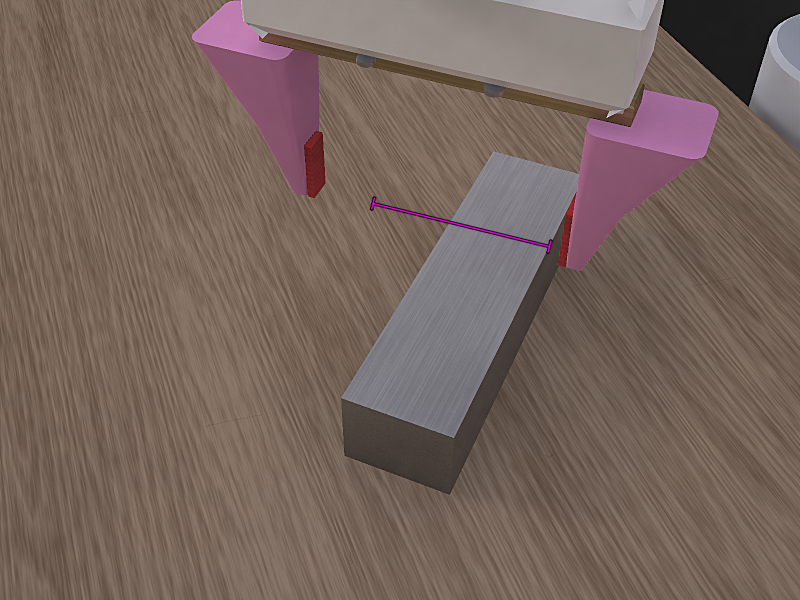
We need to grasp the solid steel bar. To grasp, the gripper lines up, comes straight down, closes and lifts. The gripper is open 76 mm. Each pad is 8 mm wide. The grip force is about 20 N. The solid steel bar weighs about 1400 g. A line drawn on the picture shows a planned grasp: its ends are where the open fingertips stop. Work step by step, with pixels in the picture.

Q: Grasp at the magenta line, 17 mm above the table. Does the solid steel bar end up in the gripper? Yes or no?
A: Open fingertips: (373, 203) and (549, 246)
Way in: a finger hits the solid steel bar at (560, 214).
Answer: No
